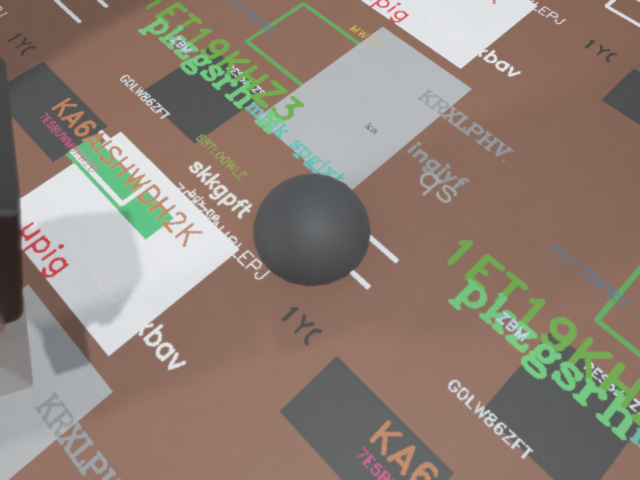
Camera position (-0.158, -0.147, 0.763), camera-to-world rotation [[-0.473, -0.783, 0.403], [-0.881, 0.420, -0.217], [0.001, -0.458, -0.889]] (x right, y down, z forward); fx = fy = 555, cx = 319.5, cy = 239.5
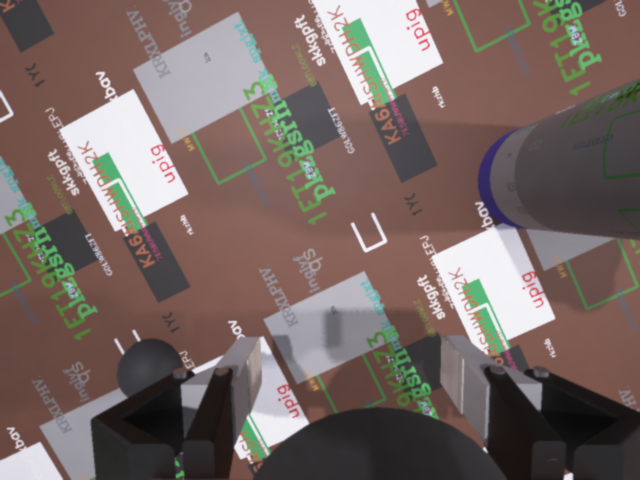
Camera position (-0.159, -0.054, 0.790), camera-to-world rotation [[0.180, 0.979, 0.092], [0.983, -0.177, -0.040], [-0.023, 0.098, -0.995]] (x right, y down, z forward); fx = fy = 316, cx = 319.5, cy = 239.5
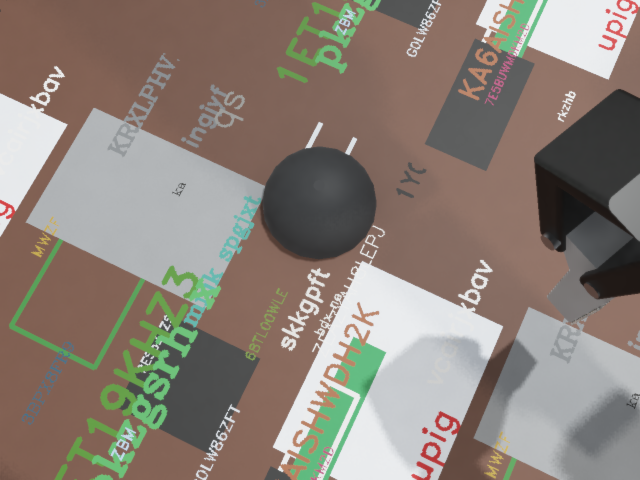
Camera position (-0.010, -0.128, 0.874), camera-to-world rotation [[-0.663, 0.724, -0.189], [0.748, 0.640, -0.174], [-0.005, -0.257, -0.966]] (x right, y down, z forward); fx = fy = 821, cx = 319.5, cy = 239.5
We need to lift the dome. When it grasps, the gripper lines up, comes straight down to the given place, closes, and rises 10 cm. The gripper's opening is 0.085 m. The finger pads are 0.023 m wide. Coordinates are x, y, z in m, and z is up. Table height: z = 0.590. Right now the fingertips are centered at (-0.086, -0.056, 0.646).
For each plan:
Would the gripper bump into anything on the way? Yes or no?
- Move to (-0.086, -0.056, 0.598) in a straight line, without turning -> No
